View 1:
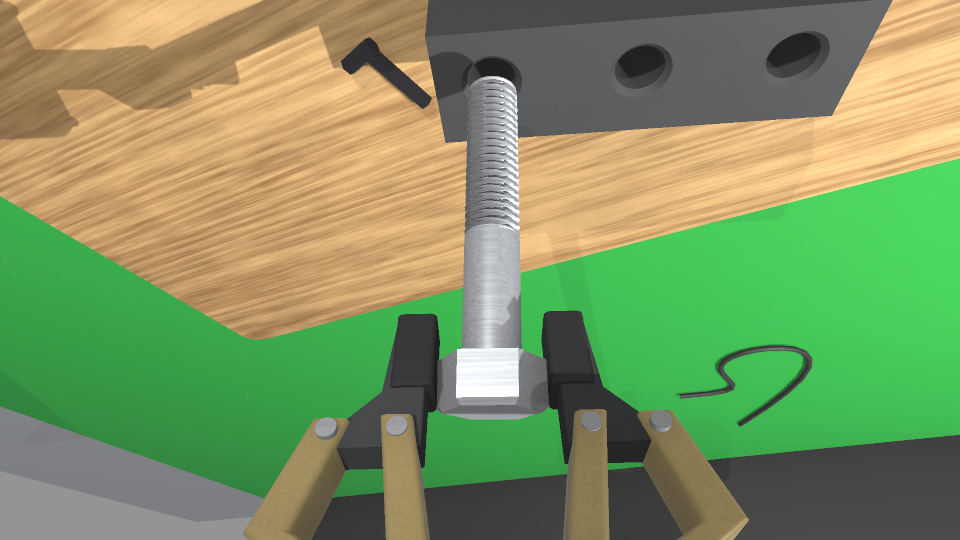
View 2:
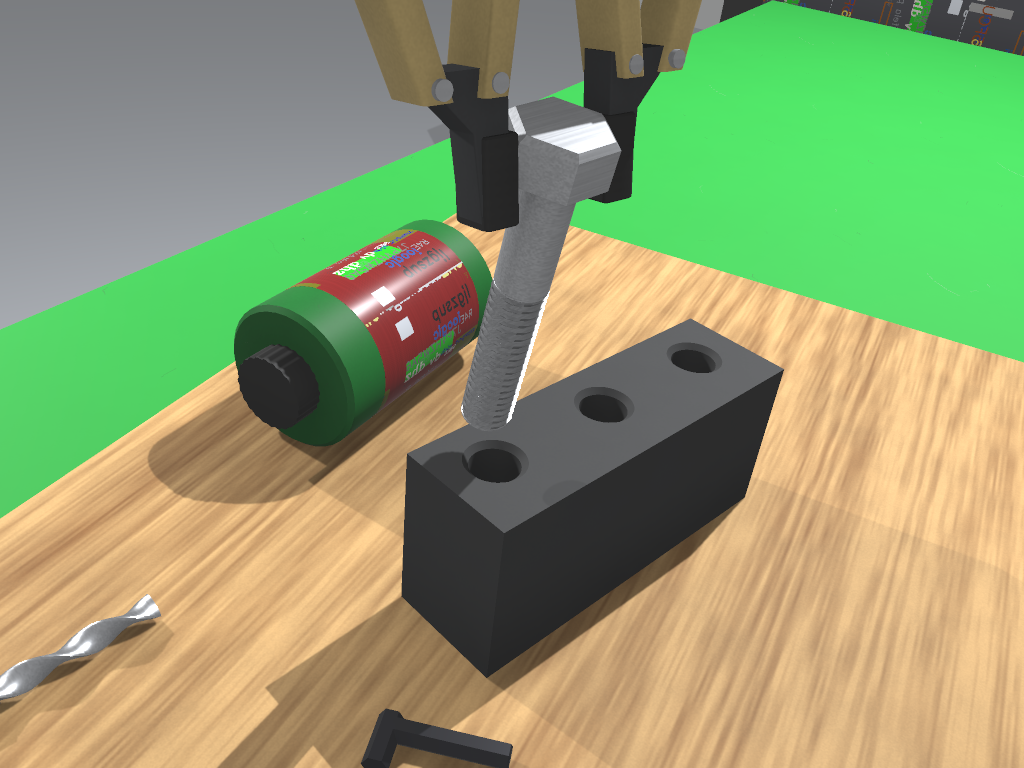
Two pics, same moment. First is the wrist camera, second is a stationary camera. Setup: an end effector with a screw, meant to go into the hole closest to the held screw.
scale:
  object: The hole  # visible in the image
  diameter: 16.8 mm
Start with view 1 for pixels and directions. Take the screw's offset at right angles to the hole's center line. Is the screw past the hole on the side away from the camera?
No

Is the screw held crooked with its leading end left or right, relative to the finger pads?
Right

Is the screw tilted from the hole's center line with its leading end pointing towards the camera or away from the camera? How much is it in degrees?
Towards, 12°

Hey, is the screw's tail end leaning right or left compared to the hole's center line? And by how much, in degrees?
Left, 1°
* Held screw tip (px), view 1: (492, 92)
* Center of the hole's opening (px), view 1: (491, 83)
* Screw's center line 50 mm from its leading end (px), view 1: (492, 232)
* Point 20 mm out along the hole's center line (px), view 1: (492, 121)
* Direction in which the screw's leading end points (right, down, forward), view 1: [0.00, -0.92, 0.40]
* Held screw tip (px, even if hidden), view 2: (485, 413)
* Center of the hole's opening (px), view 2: (495, 460)
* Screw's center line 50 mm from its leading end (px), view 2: (520, 288)
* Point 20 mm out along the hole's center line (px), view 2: (501, 408)
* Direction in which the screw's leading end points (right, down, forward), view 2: [-0.21, 0.70, 0.69]
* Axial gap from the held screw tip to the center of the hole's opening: 13.9 mm
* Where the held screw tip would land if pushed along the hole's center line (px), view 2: (482, 448)
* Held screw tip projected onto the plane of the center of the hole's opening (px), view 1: (491, 65)
